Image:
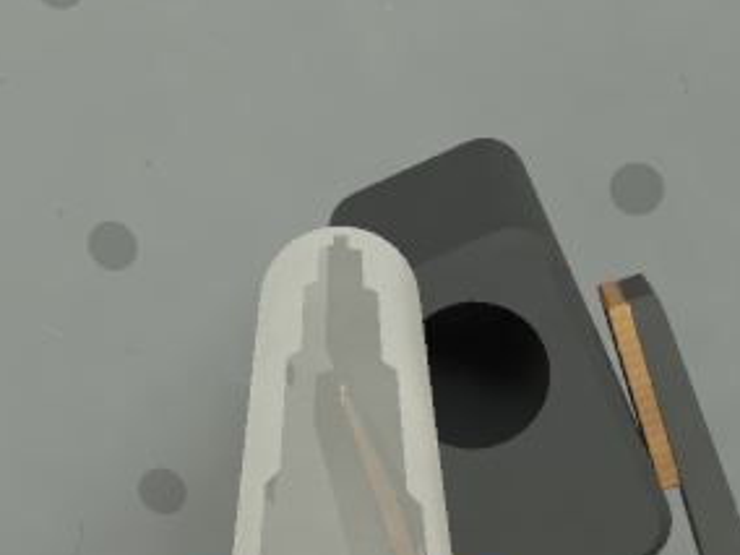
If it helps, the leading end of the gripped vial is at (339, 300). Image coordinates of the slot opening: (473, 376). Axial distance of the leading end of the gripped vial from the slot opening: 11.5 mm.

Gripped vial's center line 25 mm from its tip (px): (340, 382)
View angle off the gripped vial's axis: 16 degrees
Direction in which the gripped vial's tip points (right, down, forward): [-0.03, -0.34, 0.94]
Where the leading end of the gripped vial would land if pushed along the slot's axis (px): (340, 272)
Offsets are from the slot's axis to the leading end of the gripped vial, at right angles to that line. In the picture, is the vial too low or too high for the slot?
It's too high in the picture.
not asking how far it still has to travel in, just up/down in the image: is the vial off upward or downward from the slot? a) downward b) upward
b
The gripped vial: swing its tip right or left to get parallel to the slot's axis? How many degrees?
0 degrees
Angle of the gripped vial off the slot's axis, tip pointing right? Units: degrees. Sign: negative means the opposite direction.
0
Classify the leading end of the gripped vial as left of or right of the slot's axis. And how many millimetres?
14 mm left
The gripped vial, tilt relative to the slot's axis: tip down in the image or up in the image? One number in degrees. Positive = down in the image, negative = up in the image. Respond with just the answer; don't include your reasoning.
-2
